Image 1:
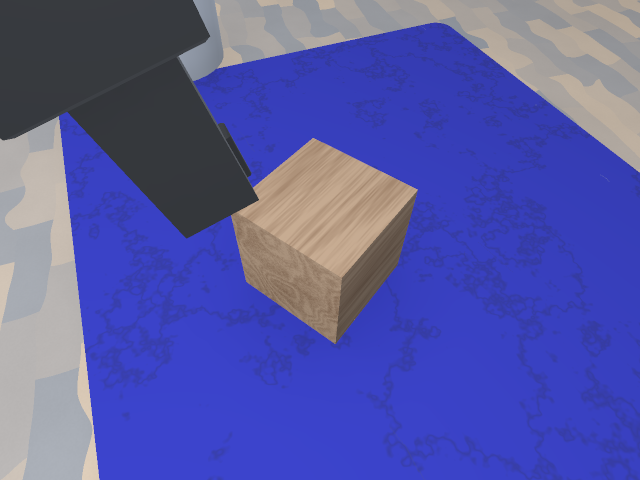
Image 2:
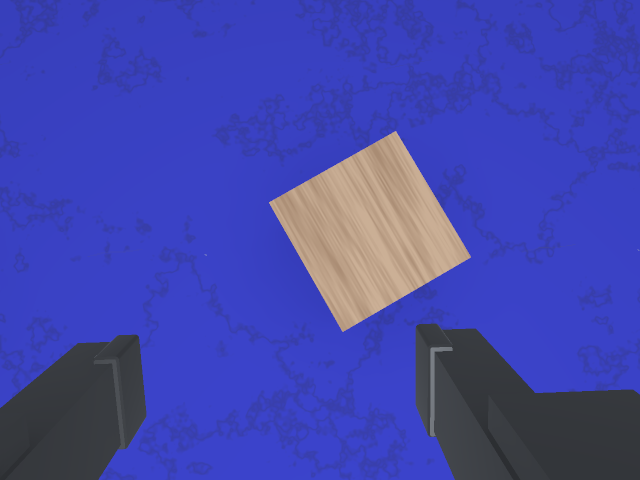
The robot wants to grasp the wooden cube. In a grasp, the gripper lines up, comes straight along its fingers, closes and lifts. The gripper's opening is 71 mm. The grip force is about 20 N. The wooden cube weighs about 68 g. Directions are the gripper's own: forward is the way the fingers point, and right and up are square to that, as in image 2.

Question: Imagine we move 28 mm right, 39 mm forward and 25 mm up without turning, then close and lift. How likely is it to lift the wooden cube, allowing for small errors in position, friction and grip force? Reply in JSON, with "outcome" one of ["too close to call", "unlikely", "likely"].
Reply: {"outcome": "unlikely"}

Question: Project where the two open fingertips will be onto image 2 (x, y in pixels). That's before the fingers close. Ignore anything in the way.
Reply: (261, 249) and (478, 241)
